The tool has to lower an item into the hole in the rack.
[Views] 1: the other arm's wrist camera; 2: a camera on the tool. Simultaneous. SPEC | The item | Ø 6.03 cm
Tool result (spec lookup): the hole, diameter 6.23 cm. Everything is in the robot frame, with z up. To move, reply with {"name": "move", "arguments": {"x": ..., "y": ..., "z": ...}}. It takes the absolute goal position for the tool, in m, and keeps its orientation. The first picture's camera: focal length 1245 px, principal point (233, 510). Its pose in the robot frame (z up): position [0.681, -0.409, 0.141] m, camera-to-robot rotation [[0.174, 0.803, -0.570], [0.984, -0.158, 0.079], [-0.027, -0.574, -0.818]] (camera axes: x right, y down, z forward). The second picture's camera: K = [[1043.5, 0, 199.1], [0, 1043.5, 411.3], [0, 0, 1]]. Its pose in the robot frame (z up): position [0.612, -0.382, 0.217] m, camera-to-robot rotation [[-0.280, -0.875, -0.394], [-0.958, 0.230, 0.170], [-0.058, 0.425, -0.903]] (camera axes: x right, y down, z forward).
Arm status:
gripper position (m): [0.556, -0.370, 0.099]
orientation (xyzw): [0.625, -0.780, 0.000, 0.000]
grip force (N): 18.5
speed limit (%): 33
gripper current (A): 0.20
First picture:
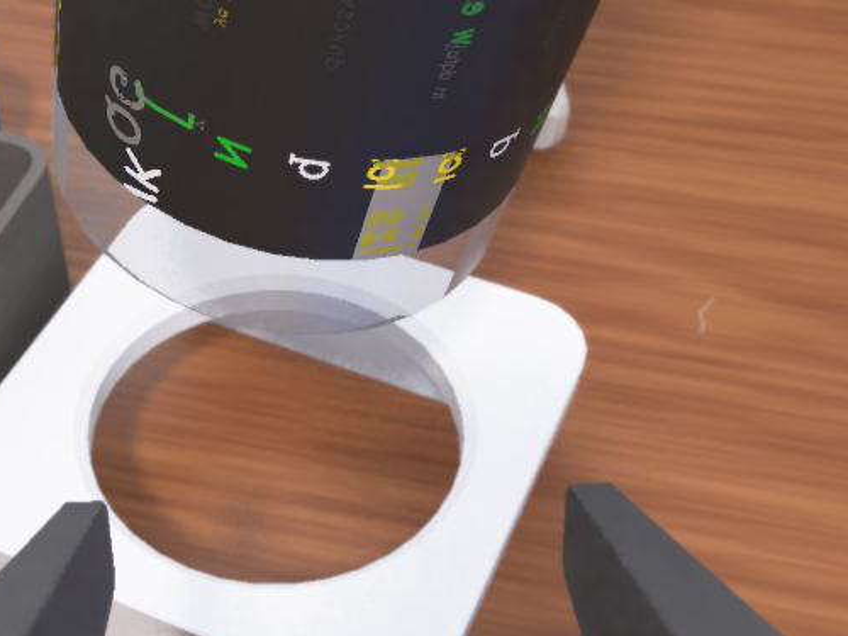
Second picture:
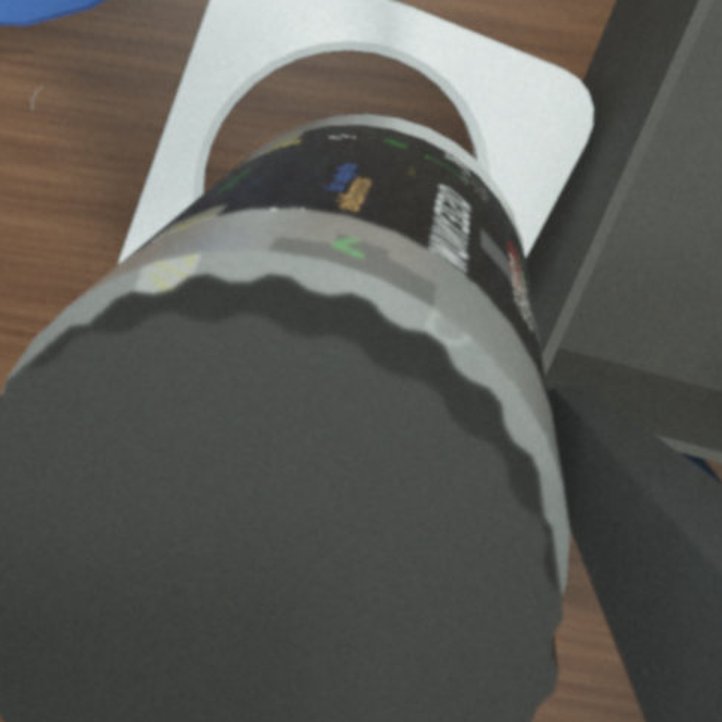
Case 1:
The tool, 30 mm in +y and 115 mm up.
{"name": "move", "arguments": {"x": 0.556, "y": -0.340, "z": 0.214}}
